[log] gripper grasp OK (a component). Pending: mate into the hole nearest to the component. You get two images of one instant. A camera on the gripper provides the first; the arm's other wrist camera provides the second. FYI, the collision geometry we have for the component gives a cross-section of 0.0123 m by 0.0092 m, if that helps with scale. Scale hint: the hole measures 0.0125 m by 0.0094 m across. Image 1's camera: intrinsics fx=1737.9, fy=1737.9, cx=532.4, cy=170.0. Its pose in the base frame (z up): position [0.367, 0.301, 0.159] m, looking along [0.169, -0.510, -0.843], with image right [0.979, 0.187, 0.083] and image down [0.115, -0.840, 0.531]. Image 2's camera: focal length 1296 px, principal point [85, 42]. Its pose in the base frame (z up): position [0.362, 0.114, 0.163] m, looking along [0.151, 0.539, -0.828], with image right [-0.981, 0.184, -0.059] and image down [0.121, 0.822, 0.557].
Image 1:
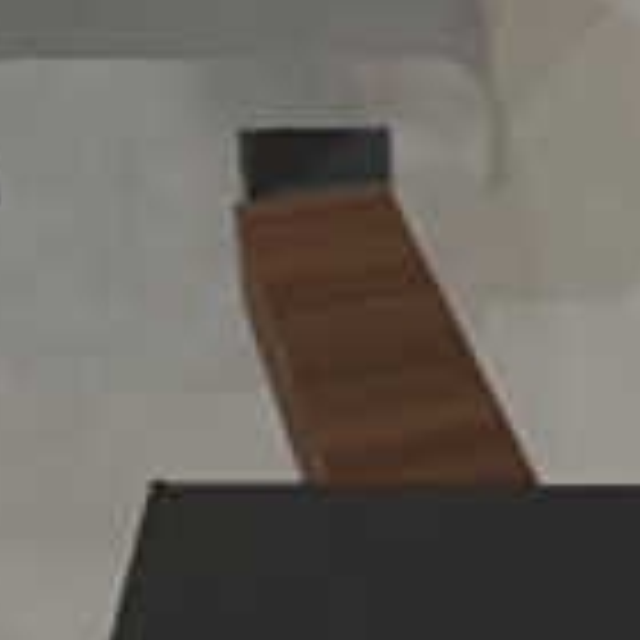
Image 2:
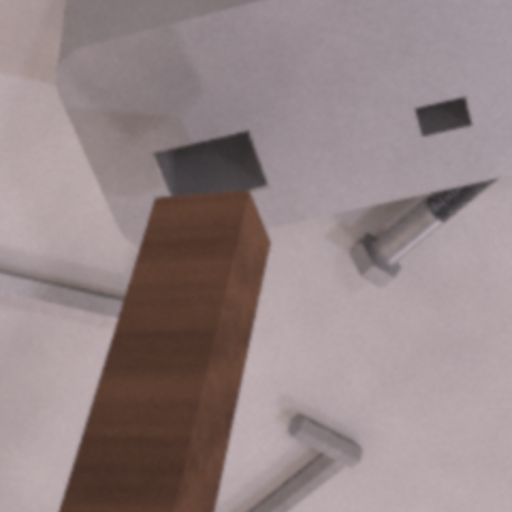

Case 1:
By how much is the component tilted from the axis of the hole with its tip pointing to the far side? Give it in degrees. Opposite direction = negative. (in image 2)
-6

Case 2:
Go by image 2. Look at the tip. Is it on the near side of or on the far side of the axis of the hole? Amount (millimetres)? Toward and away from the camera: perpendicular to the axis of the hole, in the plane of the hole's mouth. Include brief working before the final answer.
Image 2: tip at [213, 219], hole at [210, 171]
Image 1: tip at [313, 240], hole at [317, 177]
Let g be the gap along the axis, d the offset away from image 2's camera, and s the offset to the right in image 2
s ≈ 0.1 mm
In image 2 it looks 6.0 mm out along the axis: 0.64 g + 0.77 d = 6.0
In image 1 it looks 5.1 mm out along the axis: 0.53 g - 0.83 d - 0.16 s = 5.1
Solving: g = 9.5 mm, d = -0.1 mm
Answer: Near side, 0.1 mm

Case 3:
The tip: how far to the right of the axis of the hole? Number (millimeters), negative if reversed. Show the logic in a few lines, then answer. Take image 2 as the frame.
Tip at [213, 219], hole at [210, 171]
Gap along the axis ≈ 9.5 mm
Pushed straight in, it lands at [211, 170]
Its miss has a component of 0.8 px right
Scale that way ≈ 7.77 px/mm
Offset = 0.8 / 7.77 = 0.1 mm
Answer: 0.1

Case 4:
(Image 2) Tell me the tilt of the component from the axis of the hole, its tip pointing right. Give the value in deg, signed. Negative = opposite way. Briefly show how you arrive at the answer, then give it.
Tip at [213, 219]
30 mm back along its center line: [159, 427]
If it were straight, that would be at [219, 413]
The difference has a component of 60.8 px left
At about 9.54 px/mm, that's 60.8 / 9.54 = 6.4 mm
Its back end leans asin(6.4 / 30) = 12° that way, so its tip points right
Answer: 12

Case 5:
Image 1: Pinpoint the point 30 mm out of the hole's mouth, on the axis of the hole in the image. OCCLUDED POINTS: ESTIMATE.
[308, 404]

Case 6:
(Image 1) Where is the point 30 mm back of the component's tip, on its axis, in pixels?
[408, 469]

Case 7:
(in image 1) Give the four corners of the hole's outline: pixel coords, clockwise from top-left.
[239, 131], [390, 129], [391, 222], [246, 225]

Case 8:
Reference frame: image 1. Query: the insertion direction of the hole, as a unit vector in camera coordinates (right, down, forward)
[-0.08, -0.53, 0.84]

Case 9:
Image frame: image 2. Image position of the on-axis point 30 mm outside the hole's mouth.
[216, 345]

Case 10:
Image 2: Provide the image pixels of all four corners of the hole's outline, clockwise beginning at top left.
[153, 154], [247, 132], [267, 187], [175, 208]

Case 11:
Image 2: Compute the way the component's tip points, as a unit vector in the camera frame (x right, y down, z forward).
[0.26, -0.64, 0.73]

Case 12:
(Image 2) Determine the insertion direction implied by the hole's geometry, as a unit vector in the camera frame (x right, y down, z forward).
[0.06, -0.56, 0.83]

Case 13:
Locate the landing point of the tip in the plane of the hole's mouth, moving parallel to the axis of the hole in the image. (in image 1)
[316, 178]

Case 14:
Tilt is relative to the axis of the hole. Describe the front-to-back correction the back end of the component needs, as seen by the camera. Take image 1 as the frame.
Leaning away from the camera
